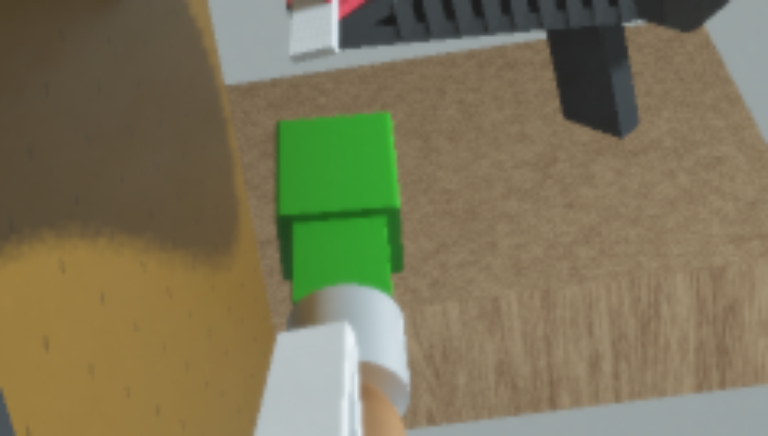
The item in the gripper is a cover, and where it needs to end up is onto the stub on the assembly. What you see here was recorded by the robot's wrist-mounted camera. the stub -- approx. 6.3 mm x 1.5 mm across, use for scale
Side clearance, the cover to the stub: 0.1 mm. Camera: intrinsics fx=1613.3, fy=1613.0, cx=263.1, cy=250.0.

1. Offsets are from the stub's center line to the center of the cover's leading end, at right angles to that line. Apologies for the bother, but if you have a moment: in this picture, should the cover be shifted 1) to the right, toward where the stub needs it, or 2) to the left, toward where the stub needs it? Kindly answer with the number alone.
2

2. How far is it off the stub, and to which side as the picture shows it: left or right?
3.0 mm to the right

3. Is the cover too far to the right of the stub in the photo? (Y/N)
Y

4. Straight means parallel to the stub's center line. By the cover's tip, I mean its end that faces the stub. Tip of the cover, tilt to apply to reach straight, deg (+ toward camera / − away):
2°

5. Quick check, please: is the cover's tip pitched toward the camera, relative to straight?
No

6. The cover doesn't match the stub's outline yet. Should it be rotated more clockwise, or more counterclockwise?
It should be rotated more counterclockwise.

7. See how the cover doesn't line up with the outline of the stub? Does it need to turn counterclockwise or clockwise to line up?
counterclockwise

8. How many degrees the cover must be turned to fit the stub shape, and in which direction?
10° counterclockwise
